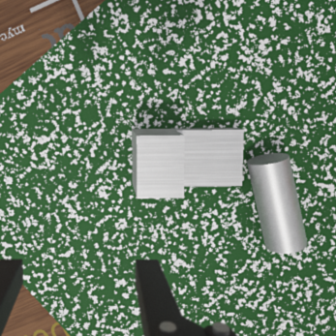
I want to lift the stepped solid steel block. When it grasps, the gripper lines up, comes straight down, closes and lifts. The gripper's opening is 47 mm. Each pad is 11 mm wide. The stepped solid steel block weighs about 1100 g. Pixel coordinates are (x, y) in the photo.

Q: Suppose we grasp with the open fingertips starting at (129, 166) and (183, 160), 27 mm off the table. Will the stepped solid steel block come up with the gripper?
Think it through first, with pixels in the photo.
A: Way in: clear.
The fingers overlap it by 24 mm from their tips.
Width at the pads: 38 mm
Once gripped, the pads press on it about 5° from head-on.
Weight: about 1100 g
Center of mass: (173, 159), 15 mm horizontally from the middle of where it's gripped
The pads can hold that.
Answer: Yes.
